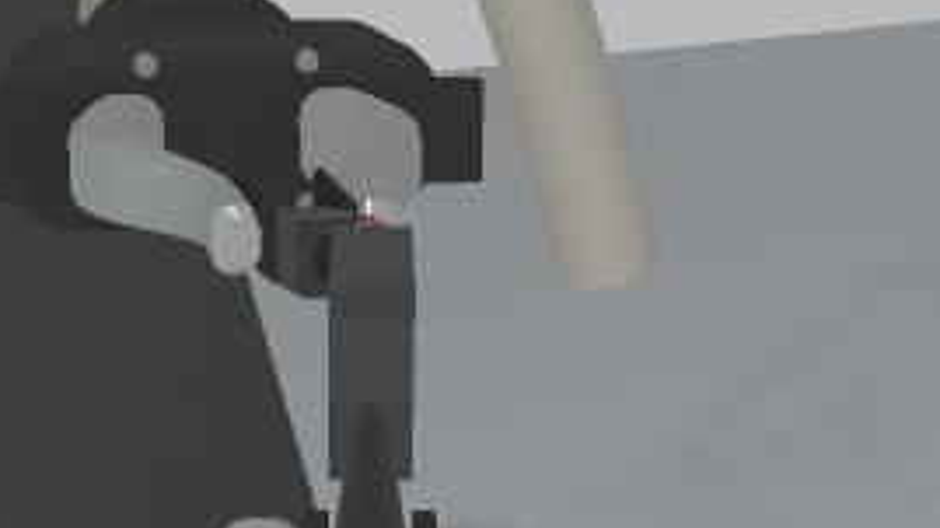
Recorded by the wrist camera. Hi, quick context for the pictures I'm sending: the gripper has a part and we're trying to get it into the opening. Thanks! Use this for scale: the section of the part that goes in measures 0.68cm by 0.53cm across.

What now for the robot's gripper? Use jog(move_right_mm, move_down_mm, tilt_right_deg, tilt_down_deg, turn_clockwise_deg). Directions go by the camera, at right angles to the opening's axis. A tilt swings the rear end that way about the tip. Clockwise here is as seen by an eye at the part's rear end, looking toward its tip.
jog(-0.3, 3.8, 12, -16, -1)
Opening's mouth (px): (338, 257)
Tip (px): (372, 241)
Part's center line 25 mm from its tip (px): (371, 311)
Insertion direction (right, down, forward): [-0.23, -0.08, 0.97]
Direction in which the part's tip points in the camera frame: [-0.02, -0.36, 0.93]
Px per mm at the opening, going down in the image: 6.8
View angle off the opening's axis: 12°
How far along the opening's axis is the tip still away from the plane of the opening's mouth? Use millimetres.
Unclear from nearly end-on: roughly 1 to 27 mm. A look from the side would help.
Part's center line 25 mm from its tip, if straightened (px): (417, 254)
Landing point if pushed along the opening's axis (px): (339, 231)
